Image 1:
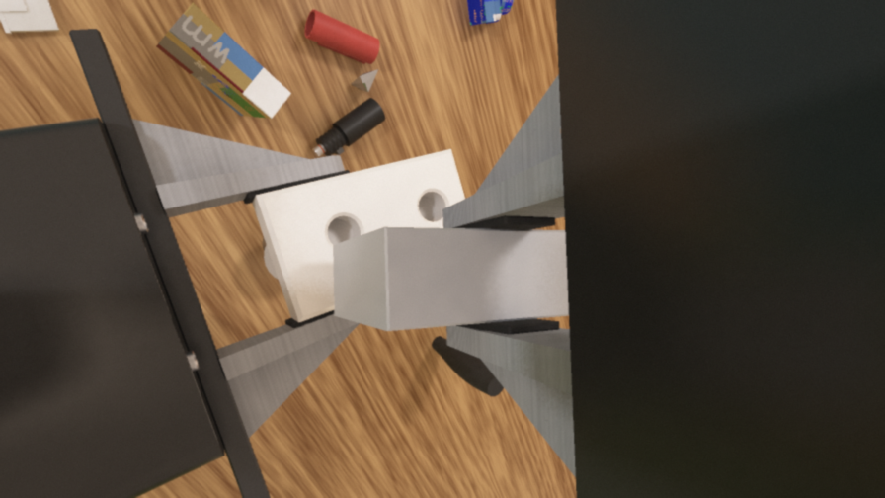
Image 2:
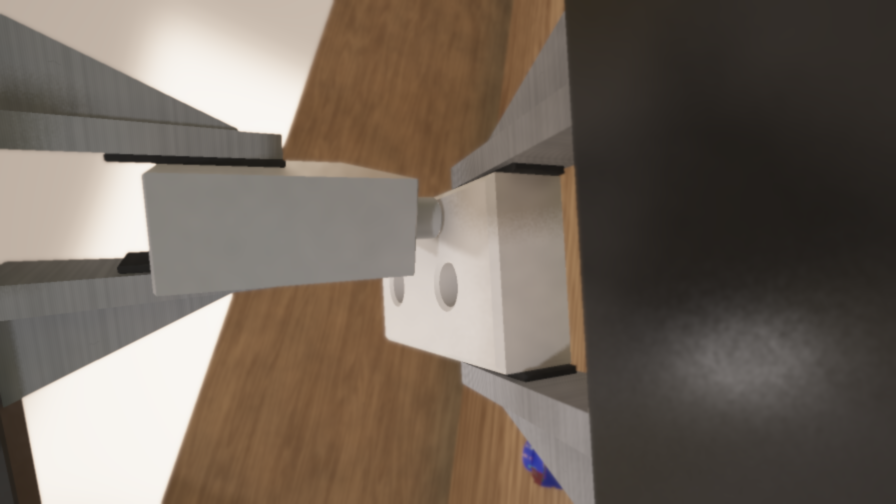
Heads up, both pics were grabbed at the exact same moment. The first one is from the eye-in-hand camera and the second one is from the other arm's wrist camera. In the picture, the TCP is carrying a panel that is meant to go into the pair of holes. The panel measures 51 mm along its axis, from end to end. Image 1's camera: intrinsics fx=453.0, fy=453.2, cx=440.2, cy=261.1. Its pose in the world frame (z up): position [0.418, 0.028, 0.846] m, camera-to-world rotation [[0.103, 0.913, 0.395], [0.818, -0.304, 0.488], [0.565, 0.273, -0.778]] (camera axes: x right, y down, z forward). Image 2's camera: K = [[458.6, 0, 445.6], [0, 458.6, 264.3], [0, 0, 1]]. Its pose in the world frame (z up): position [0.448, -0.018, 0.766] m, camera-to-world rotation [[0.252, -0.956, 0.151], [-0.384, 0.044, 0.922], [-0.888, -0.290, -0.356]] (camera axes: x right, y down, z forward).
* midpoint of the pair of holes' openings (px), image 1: (391, 218)
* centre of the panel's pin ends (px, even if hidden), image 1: (413, 277)
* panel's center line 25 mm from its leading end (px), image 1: (452, 276)
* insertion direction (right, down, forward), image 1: [-0.44, 0.02, 0.90]
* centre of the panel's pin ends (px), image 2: (408, 208)
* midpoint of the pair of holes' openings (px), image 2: (418, 285)
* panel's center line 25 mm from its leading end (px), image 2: (300, 209)
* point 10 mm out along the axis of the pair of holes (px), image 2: (377, 287)
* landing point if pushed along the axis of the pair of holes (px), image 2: (412, 208)
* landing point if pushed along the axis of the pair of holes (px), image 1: (412, 277)
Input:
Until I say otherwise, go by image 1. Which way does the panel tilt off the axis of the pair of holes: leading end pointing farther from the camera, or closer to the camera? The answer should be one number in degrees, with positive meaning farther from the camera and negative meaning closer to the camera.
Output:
0.4
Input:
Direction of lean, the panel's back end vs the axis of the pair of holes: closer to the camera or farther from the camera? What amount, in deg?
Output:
0.4° closer
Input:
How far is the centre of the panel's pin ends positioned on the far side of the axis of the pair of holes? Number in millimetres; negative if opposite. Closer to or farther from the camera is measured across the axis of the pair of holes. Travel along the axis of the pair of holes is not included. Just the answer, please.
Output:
4.1
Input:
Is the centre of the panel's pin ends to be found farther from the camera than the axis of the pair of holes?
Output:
yes
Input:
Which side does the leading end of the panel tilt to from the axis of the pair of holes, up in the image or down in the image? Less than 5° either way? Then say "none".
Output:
none
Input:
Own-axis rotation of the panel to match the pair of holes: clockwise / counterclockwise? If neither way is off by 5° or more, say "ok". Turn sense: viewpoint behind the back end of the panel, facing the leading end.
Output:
counterclockwise
